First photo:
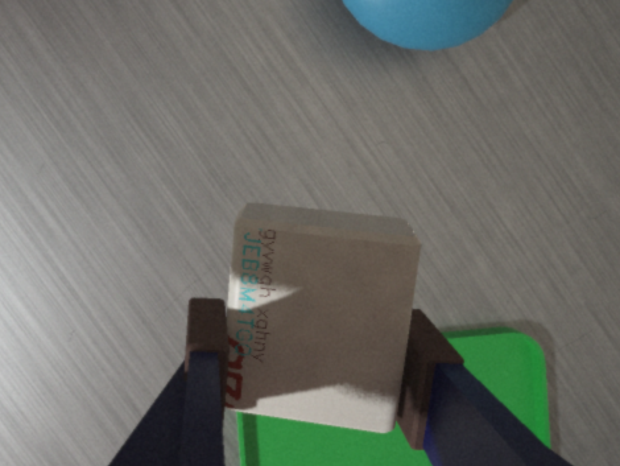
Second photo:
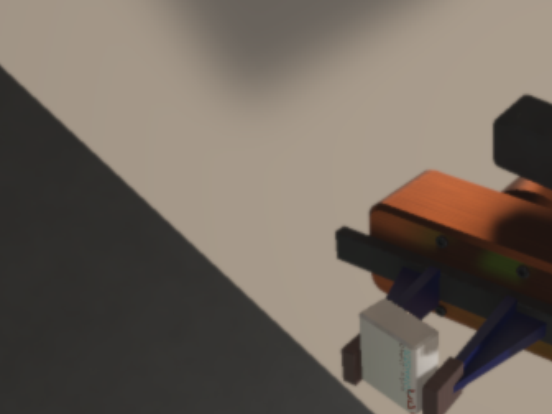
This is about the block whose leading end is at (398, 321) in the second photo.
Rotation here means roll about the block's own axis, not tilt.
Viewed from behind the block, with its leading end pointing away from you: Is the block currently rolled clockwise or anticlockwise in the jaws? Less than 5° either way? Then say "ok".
Anticlockwise

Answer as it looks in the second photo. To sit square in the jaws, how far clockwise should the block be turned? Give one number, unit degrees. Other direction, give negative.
-10
